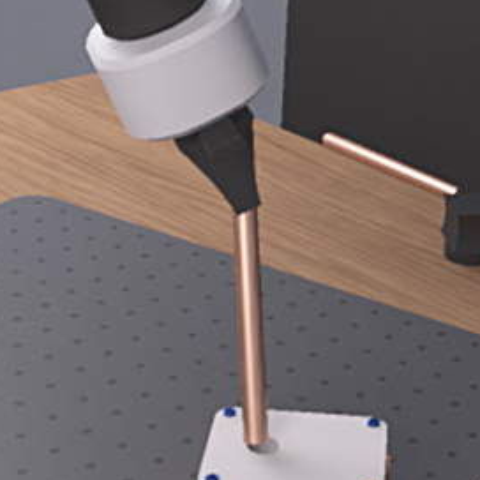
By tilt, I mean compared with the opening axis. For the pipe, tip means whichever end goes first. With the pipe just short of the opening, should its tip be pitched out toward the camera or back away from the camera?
Back away from the camera
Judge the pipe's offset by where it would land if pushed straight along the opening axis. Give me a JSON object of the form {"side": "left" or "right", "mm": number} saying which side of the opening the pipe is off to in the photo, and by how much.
{"side": "left", "mm": 3}
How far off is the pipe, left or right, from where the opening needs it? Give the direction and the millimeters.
3 mm left
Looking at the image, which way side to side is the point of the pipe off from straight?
Right
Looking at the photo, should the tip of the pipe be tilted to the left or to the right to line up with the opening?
To the left.
